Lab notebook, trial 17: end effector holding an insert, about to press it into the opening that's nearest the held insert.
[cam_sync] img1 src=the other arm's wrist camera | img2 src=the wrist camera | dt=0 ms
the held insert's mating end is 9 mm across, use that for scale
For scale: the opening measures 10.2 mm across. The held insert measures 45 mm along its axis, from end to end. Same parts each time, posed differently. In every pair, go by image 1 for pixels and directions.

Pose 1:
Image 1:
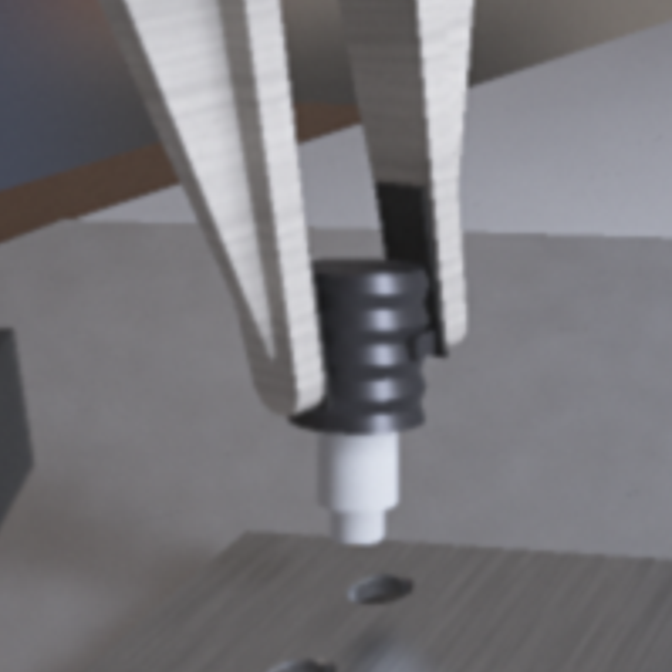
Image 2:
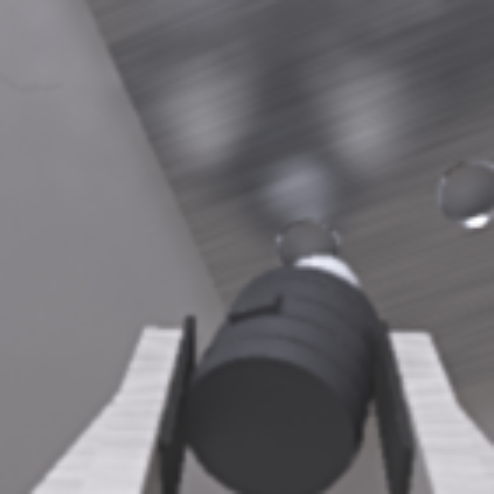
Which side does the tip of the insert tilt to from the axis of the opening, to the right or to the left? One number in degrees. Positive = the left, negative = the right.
9
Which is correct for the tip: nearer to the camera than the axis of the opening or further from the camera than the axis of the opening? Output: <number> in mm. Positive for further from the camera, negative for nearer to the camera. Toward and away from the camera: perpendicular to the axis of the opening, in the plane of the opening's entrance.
-1
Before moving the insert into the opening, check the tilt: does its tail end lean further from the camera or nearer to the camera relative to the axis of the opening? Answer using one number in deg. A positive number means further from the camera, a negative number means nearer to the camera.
7
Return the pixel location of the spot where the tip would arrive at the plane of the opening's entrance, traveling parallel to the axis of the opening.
[365, 593]
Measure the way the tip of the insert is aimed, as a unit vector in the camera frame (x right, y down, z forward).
[-0.03, 0.98, 0.21]

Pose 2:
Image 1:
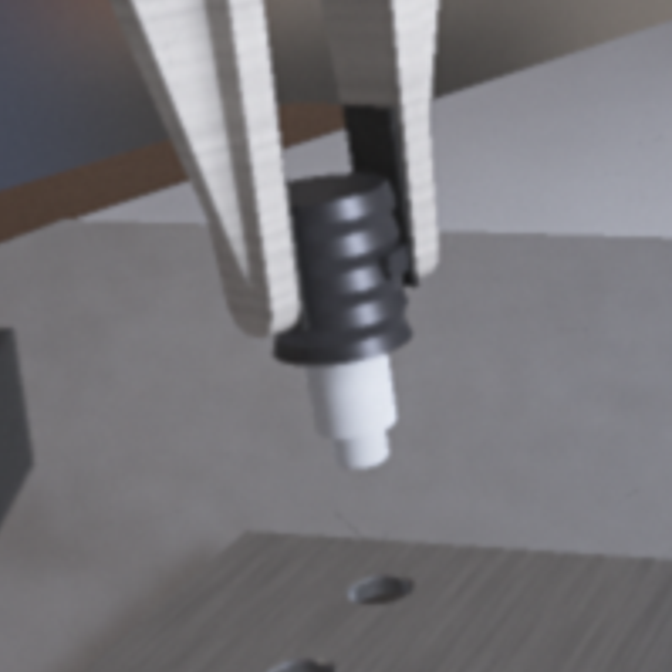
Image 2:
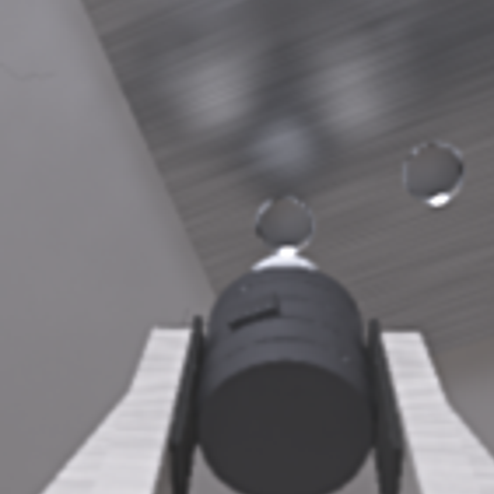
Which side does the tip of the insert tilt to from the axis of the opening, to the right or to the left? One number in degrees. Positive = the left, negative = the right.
0
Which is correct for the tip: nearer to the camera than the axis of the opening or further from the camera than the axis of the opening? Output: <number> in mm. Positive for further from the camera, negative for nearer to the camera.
0
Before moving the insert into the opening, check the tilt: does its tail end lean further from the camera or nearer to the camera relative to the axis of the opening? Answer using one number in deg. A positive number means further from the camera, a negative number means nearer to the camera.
0
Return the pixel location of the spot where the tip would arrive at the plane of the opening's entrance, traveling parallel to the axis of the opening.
[381, 589]
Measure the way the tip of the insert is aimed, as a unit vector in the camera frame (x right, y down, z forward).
[0.11, 0.93, 0.34]

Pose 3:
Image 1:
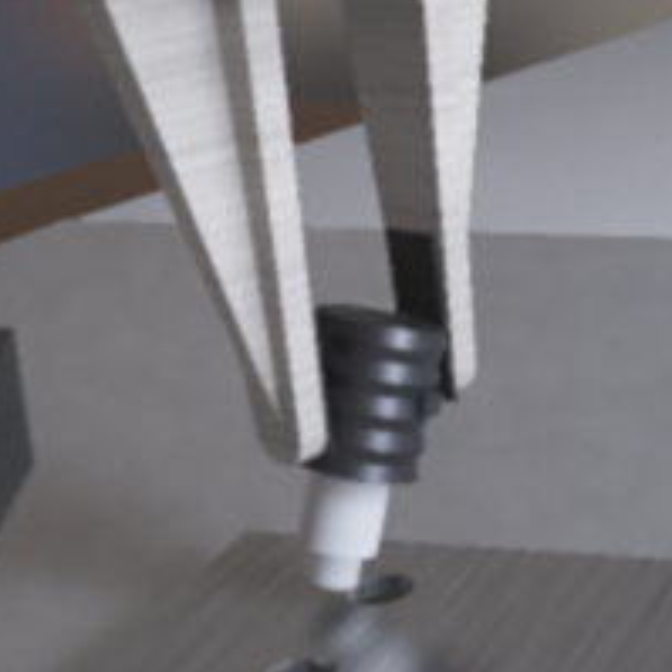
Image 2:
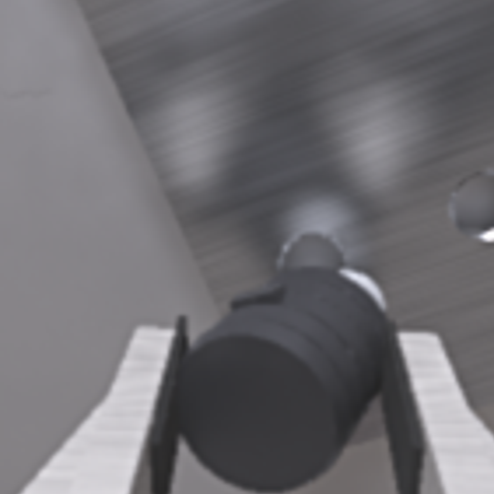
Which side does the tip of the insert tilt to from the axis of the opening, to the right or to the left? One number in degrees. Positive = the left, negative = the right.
19
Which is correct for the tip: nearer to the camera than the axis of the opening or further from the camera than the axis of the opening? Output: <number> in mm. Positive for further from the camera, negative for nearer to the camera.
-1
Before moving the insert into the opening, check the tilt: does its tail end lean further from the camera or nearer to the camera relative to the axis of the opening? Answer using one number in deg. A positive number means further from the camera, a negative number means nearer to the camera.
8
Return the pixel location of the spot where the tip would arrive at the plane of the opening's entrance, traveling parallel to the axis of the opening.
[333, 599]
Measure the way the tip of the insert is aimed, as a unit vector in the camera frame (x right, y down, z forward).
[-0.20, 0.97, 0.15]
